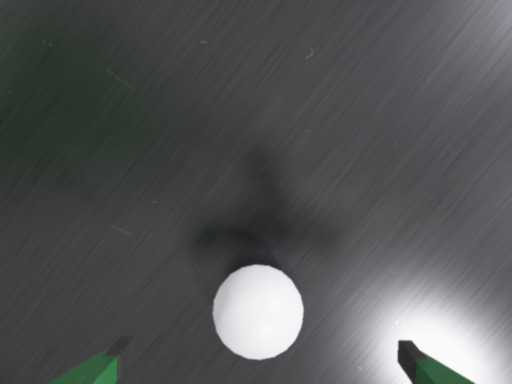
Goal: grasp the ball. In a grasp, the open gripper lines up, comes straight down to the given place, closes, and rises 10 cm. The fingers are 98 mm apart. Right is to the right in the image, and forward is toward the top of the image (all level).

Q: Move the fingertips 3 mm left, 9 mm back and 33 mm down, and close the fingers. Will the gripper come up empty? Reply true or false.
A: true

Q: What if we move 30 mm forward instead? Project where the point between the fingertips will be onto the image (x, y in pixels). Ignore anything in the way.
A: [264, 270]

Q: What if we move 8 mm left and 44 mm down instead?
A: [248, 306]

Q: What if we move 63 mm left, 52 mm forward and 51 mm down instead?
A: [141, 198]

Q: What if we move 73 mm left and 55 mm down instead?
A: [125, 297]

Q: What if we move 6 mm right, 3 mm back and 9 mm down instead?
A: [279, 344]

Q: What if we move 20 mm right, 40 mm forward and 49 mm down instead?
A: [304, 222]

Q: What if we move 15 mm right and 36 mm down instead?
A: [297, 311]

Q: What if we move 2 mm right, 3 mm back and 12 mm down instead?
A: [268, 341]
